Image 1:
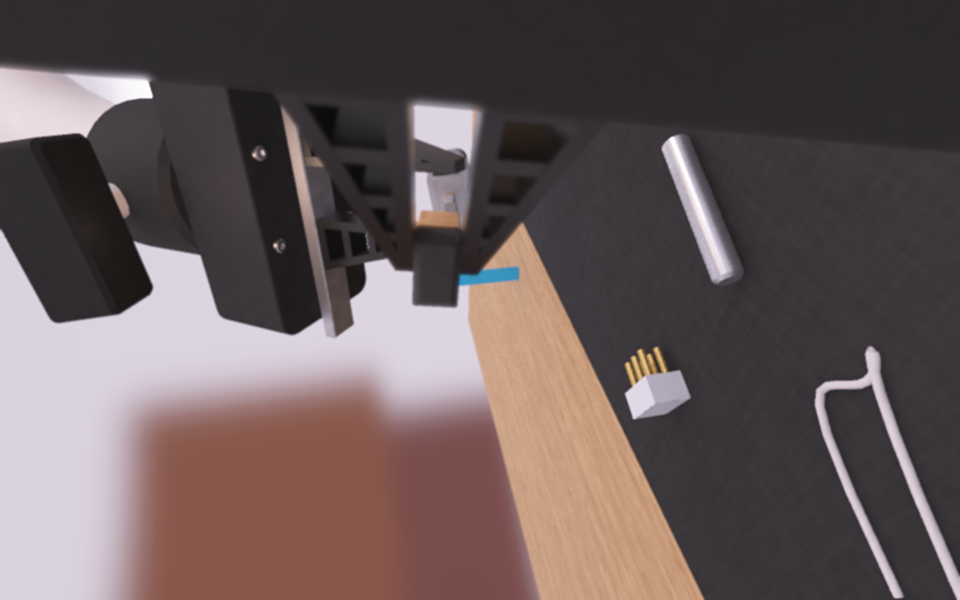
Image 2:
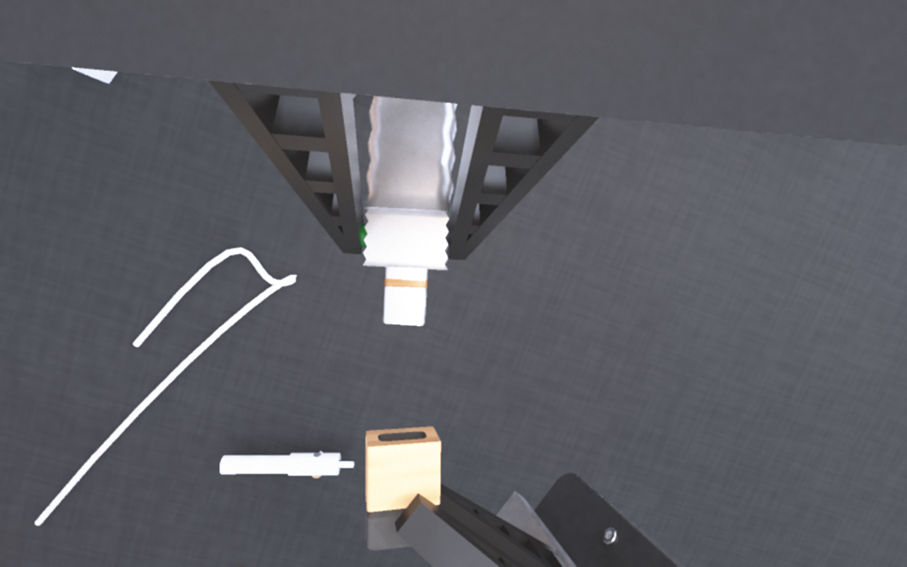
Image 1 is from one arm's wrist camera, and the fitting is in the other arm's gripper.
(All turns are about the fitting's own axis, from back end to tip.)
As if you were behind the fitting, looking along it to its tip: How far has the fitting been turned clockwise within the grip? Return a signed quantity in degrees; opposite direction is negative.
8
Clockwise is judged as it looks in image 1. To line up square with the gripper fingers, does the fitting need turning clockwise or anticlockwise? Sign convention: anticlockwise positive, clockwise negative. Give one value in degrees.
-8
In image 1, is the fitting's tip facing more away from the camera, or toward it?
Toward
